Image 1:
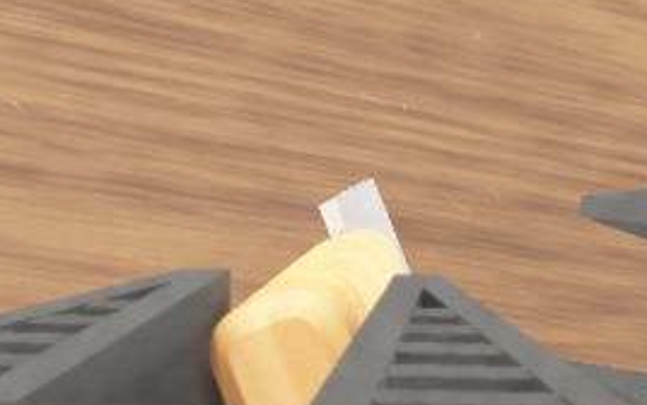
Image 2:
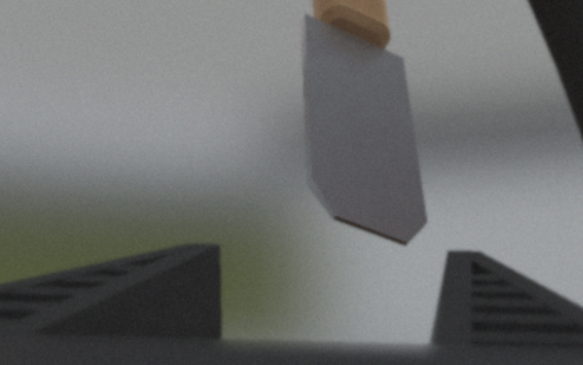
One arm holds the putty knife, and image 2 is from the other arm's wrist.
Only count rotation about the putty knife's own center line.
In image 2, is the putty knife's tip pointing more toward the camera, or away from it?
toward

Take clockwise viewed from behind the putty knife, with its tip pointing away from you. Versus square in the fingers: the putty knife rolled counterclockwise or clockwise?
counterclockwise
